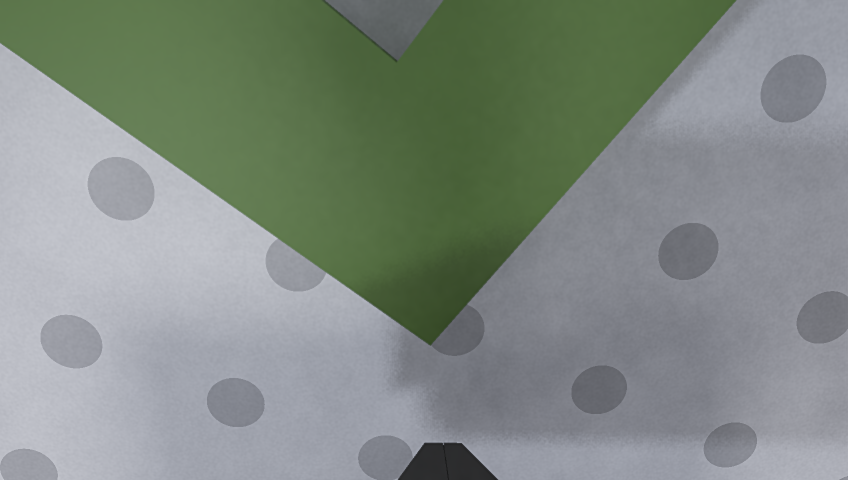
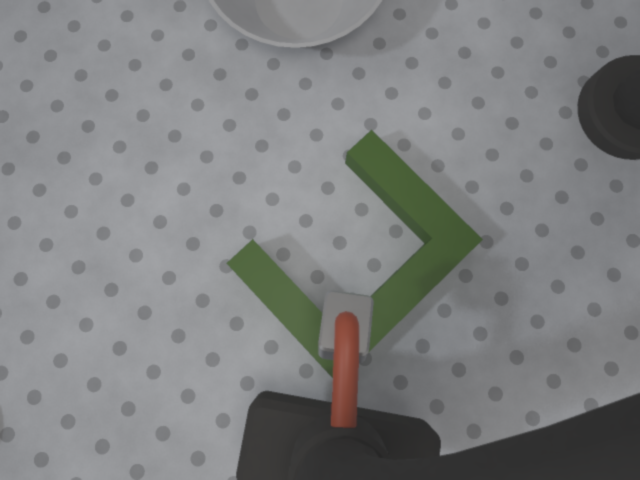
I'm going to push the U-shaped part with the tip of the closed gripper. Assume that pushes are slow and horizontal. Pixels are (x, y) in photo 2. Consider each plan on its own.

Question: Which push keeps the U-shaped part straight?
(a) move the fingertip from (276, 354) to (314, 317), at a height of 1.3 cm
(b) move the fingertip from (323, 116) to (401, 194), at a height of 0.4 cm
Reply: (a)

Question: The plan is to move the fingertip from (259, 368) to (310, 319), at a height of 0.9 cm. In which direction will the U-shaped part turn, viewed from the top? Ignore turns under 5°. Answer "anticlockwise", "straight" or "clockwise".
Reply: straight

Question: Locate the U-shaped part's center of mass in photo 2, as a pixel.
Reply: (365, 266)

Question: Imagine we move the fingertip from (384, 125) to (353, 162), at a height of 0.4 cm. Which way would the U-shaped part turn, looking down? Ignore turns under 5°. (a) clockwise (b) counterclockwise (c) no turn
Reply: b

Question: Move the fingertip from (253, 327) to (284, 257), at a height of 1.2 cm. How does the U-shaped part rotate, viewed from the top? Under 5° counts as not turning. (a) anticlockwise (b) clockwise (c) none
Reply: b

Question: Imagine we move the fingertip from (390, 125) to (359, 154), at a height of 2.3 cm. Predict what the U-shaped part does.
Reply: It slides, and turns counterclockwise by about 10° (seen from above).

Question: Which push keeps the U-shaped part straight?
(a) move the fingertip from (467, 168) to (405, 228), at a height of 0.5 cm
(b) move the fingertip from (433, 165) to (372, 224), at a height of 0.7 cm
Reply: (a)

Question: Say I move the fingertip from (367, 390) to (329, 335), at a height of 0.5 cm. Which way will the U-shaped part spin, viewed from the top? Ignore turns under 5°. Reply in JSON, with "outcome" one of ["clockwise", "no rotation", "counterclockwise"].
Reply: {"outcome": "clockwise"}

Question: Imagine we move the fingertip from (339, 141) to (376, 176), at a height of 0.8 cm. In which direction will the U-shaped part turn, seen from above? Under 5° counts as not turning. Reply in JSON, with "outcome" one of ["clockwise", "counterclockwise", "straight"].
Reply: {"outcome": "clockwise"}

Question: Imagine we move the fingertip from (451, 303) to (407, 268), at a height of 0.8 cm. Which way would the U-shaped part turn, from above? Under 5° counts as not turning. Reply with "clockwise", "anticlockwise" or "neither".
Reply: anticlockwise

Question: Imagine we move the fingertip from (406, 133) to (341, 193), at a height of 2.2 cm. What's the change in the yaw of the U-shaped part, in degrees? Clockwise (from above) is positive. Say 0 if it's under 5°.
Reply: -20
